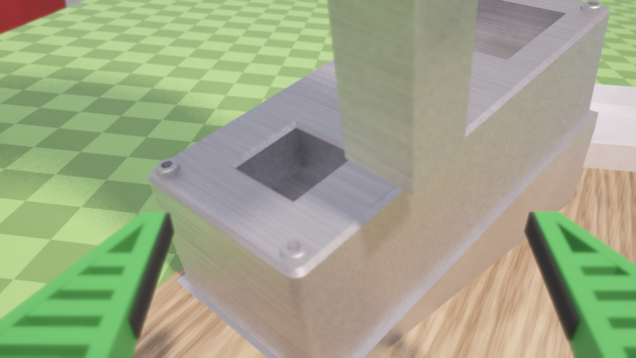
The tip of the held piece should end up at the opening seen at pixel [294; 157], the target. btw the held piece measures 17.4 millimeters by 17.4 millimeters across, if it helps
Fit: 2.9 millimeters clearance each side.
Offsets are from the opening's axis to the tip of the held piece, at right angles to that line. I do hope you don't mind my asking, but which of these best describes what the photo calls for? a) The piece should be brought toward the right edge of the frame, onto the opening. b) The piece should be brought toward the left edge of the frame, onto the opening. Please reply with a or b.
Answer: b
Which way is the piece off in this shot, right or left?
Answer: It's off to the right.
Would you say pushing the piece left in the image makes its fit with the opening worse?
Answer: No
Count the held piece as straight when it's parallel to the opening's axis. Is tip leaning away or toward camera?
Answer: away
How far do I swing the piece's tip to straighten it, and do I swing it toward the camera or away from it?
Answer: 7°, toward the camera
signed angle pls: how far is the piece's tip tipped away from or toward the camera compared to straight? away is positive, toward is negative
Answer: +7°
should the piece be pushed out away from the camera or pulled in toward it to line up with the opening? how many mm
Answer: pushed out away from the camera, 28.2 mm
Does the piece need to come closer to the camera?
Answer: No.
